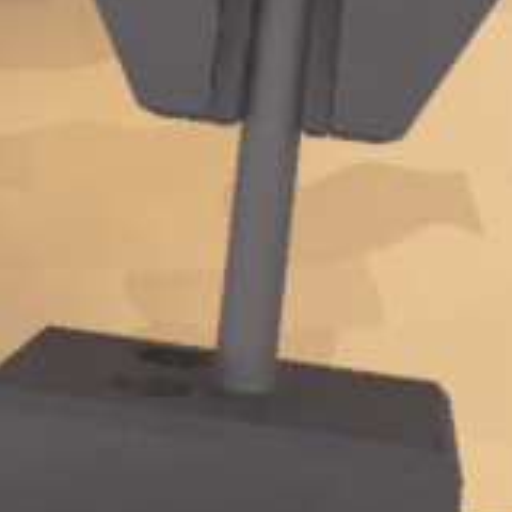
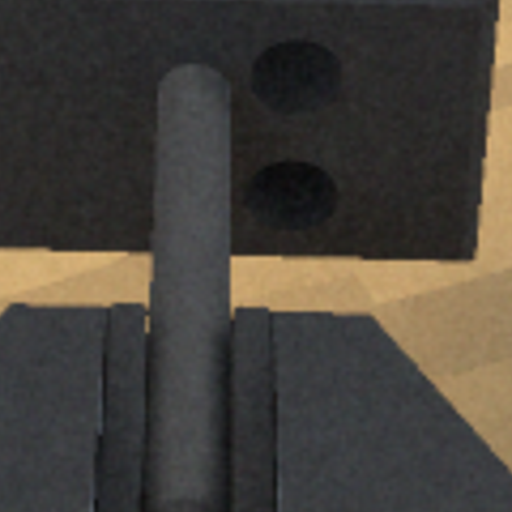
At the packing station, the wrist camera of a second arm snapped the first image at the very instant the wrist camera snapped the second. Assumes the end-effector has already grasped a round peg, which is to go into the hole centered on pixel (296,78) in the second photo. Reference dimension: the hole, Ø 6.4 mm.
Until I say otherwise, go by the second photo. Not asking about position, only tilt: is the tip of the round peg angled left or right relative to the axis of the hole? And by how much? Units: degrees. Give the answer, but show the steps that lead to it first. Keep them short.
Tip at (194, 83)
20 mm back along its center line: (189, 342)
If it were straight, that would be at (189, 342)
The difference has a component of 0.0 px left
At about 17.55 px/mm, that's 0.0 / 17.55 = 0.0 mm
Its tail end leans asin(0.0 / 20) = 0° that way
Final answer: 0 degrees
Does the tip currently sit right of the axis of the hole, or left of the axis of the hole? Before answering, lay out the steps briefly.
Tip at (194, 83), hole at (296, 78)
Gap along the axis ≈ 0.1 mm
Pushed straight in, it lands at (194, 81)
Its miss has a component of 102.5 px left
Scale that way ≈ 15.09 px/mm
Offset = 102.5 / 15.09 = 6.8 mm
Final answer: Left
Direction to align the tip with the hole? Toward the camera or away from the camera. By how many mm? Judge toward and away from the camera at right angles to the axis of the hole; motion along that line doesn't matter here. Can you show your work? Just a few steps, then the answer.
The second photo: tip at (194, 83), hole at (296, 78)
The first photo: tip at (241, 395), hole at (152, 385)
Let g be the gap along the axis, d the offset away from the second photo's camera, and s the offset to the right in the second photo
s ≈ -6.8 mm
In the second photo it looks 0.1 mm out along the axis: 0.69 g + 0.73 d + 0.03 s = 0.1
In the first photo it looks 0.1 mm out along the axis: 0.97 g + 0.23 d + 0.02 s = 0.1
Solving: g = 0.2 mm, d = 0.2 mm
Final answer: 0.2 mm toward
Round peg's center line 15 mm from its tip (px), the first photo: (264, 192)
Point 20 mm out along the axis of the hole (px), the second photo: (308, 336)
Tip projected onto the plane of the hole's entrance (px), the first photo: (241, 397)
